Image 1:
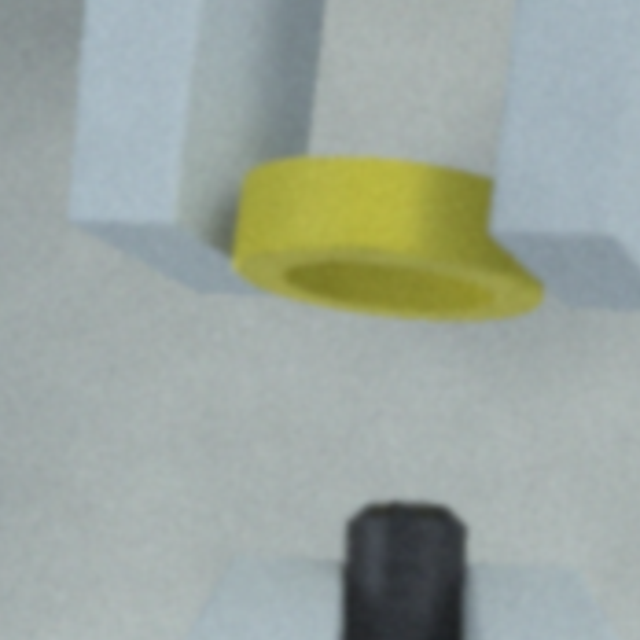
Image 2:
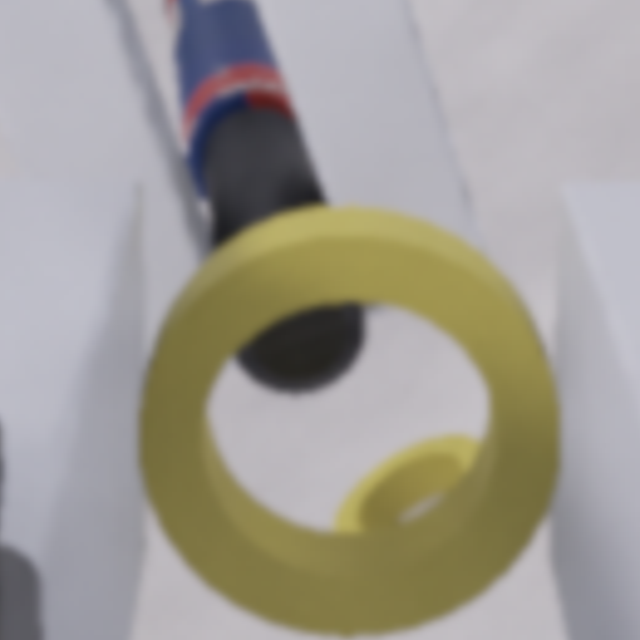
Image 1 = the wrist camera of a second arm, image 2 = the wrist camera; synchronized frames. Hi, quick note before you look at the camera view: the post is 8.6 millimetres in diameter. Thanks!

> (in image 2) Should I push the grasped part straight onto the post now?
No. Tilt the grasped part's back end 5 deg right, pivoting on its leading end. Then guide it straight on.
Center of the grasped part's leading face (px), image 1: (387, 288)
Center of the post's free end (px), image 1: (407, 506)
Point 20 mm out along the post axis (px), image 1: (416, 228)
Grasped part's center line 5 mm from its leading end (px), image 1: (395, 219)
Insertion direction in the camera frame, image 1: [-0.03, 0.99, -0.11]
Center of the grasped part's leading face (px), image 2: (348, 400)
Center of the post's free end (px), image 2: (298, 334)
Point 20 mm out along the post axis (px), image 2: (326, 452)
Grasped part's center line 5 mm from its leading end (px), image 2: (349, 432)
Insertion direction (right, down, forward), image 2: [-0.06, -0.22, 0.97]
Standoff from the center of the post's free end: 15 mm
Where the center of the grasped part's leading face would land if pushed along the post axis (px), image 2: (324, 315)
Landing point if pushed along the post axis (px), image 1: (380, 504)
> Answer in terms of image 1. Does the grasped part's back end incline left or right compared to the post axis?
Right
